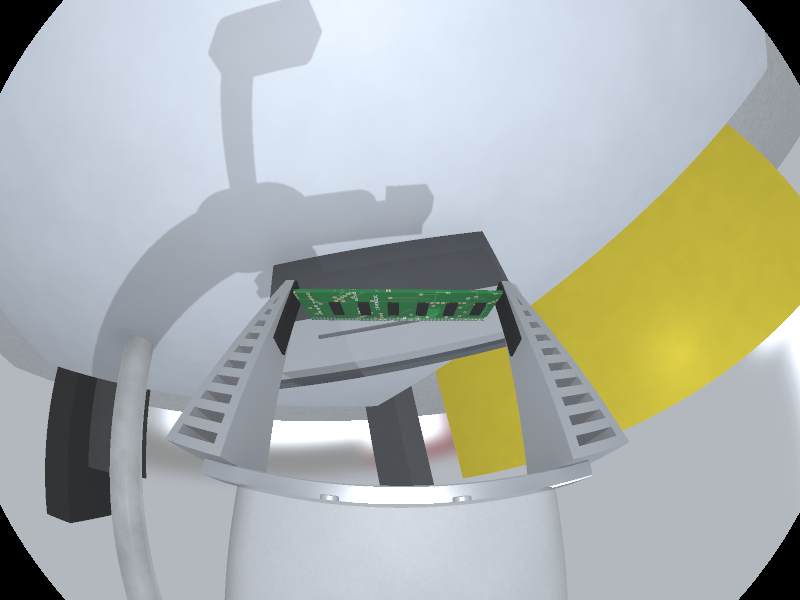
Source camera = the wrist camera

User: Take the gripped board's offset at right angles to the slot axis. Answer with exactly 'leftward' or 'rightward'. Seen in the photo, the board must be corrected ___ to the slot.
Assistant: leftward

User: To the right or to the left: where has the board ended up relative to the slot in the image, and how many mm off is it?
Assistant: To the right, 2 mm

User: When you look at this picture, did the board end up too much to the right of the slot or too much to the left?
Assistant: right

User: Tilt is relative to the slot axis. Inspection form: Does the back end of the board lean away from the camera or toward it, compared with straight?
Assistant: The back end leans 7.3° toward the camera.

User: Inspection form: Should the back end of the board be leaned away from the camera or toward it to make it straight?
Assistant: The back end should be leaned 7.3° away from the camera.

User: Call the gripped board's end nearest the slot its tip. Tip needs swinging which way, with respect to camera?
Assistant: Toward the camera.

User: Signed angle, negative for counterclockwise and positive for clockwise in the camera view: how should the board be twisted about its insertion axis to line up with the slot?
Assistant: -11.4°

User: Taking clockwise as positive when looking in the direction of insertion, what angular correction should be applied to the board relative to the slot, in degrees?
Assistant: -11.4°

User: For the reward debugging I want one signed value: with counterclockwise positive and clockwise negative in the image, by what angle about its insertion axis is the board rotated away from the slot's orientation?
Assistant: -11.4°

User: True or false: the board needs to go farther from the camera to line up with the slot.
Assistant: True
